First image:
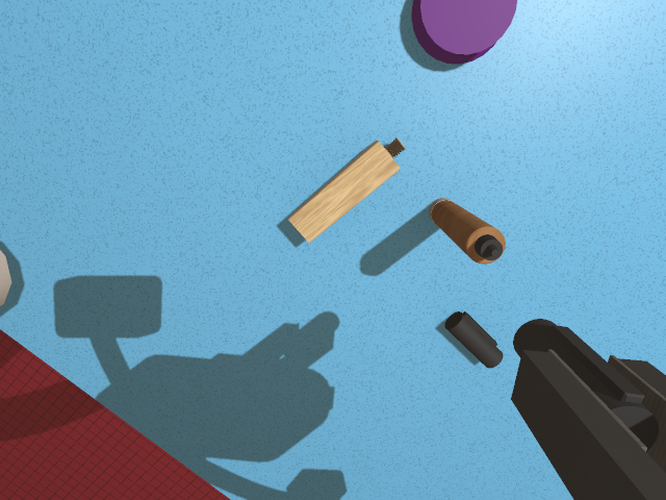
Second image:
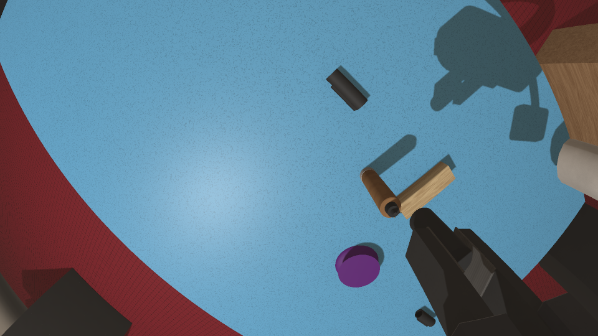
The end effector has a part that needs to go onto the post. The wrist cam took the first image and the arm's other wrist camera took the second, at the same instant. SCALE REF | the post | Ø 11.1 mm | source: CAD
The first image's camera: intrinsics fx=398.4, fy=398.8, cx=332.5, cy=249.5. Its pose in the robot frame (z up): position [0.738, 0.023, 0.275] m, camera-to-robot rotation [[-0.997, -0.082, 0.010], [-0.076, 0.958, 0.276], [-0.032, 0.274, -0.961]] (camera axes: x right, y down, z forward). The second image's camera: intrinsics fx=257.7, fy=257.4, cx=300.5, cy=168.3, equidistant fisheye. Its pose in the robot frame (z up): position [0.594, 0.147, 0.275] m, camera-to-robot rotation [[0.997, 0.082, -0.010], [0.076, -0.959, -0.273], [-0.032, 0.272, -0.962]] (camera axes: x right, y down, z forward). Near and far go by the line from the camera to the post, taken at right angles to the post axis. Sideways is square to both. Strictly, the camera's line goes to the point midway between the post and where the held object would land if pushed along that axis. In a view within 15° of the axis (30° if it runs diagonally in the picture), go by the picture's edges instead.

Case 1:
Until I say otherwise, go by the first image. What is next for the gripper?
Shift the part 18 mm toward the top of the picture. Then push it straight on.

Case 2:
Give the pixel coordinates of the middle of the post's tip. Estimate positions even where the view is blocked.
(495, 253)

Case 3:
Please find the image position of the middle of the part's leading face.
(536, 339)

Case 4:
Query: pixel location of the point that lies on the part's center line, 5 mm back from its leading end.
(543, 347)

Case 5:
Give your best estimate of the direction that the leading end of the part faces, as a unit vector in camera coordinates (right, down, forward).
[0.03, -0.29, 0.96]

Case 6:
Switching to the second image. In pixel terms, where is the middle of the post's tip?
(395, 214)

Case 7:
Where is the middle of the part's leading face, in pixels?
(421, 219)

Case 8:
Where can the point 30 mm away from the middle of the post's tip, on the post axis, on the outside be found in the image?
(408, 233)

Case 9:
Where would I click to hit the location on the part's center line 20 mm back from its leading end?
(435, 236)

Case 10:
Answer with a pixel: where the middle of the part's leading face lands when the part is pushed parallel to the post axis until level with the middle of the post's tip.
(398, 192)

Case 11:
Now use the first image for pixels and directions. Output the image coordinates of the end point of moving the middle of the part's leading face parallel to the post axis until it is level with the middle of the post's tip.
(491, 290)

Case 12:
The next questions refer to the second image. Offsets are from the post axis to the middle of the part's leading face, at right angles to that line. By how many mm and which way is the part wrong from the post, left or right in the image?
12 mm right

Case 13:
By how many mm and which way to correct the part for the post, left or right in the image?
12 mm left
